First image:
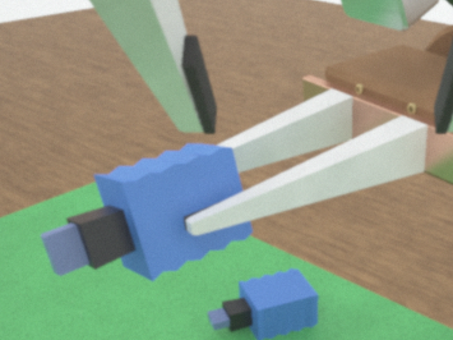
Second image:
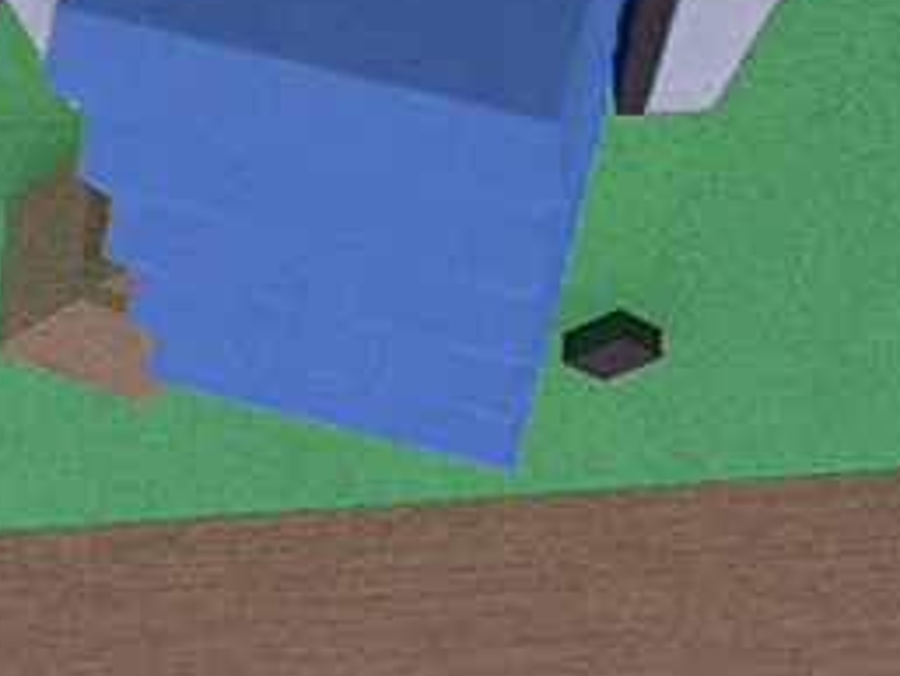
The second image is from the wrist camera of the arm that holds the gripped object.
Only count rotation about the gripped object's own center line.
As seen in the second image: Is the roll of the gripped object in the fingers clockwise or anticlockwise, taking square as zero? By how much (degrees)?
clockwise, 15°
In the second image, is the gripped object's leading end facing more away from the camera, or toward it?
away
